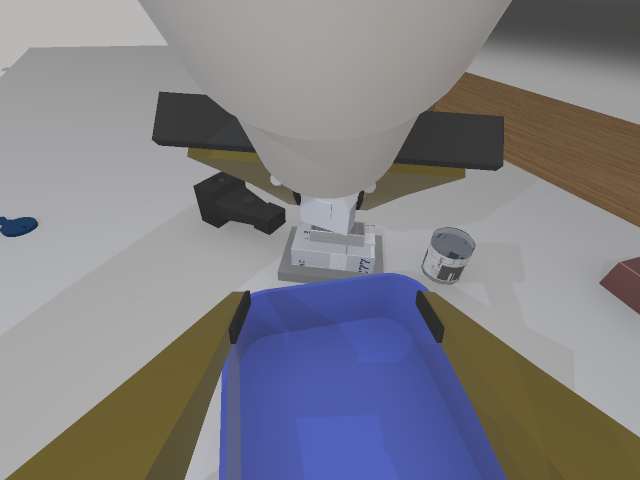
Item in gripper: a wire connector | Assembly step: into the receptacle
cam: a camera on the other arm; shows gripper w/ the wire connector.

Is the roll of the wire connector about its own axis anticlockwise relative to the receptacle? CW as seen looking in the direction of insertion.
No
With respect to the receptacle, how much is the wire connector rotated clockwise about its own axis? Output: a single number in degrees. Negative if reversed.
18
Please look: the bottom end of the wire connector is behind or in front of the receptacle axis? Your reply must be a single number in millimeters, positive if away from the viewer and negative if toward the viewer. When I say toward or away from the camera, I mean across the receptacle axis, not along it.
-0.7
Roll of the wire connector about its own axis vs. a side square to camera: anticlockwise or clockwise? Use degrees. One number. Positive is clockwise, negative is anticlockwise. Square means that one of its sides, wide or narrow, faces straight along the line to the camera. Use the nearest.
22
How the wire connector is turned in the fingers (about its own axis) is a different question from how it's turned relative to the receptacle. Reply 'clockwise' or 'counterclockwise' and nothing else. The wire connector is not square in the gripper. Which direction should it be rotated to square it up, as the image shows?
counterclockwise
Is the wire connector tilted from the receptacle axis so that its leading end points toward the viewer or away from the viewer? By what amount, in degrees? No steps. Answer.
0°
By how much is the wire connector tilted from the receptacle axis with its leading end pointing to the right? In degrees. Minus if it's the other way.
0
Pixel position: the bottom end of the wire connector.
[327, 223]
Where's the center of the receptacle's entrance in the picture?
[338, 226]
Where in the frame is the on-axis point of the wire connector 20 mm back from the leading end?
[328, 201]
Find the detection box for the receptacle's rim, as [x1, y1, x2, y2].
[312, 217, 363, 234]
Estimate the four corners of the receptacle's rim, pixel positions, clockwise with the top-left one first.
[314, 217], [363, 223], [363, 234], [312, 229]
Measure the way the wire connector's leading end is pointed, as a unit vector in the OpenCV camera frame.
[-0.05, 0.75, 0.66]
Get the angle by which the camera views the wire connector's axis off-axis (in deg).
53°
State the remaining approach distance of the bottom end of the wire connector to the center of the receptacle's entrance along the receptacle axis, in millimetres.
2.2 mm
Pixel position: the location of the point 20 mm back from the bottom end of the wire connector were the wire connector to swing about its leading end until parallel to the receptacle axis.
[328, 201]
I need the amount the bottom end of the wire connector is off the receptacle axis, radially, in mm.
9.1 mm
